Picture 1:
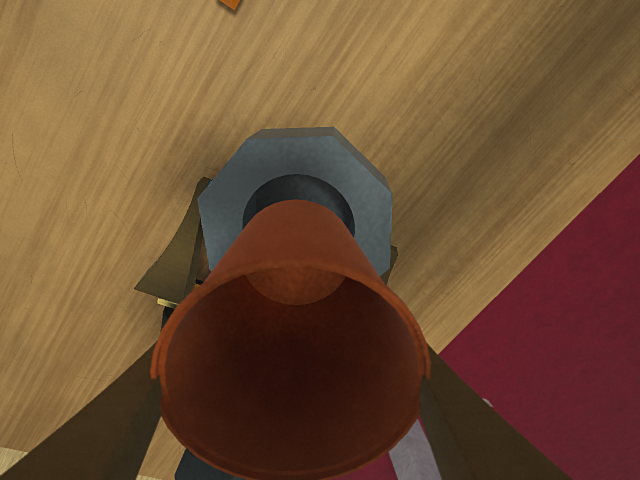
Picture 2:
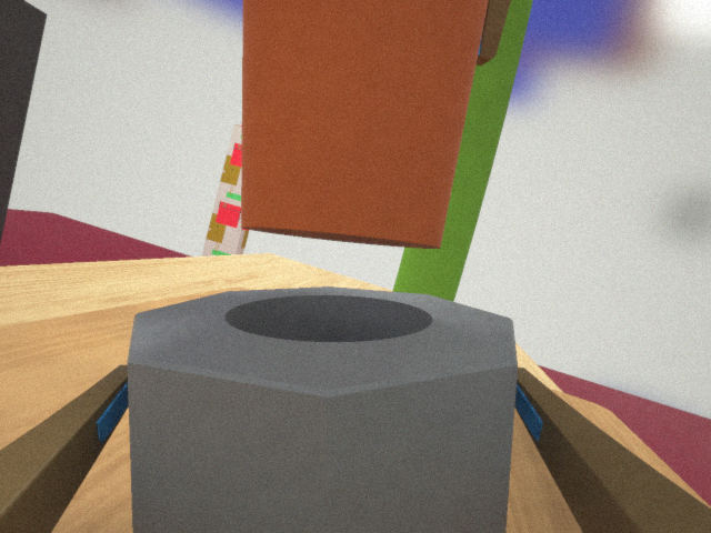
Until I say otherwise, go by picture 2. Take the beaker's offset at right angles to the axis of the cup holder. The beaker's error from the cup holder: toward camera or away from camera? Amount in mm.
Toward camera, 3 mm.
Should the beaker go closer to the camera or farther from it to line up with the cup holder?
Farther
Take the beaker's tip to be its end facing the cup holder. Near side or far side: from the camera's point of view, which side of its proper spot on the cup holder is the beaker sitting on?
Near side
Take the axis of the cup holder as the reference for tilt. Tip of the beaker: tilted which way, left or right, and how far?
4.5° to the left
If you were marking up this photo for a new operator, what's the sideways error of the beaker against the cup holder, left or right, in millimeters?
Right, 3 mm
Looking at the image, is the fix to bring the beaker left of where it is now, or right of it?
The fix is to bring it left.
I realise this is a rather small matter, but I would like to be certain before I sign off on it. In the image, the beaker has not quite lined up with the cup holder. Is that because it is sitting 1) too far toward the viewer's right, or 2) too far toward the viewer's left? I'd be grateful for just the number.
1
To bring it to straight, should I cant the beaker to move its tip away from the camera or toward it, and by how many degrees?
Tip away from the camera, 4.6°
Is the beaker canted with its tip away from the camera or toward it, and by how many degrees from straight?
Tip toward the camera, 4.6°
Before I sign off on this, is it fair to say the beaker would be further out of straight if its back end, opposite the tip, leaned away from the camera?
Yes
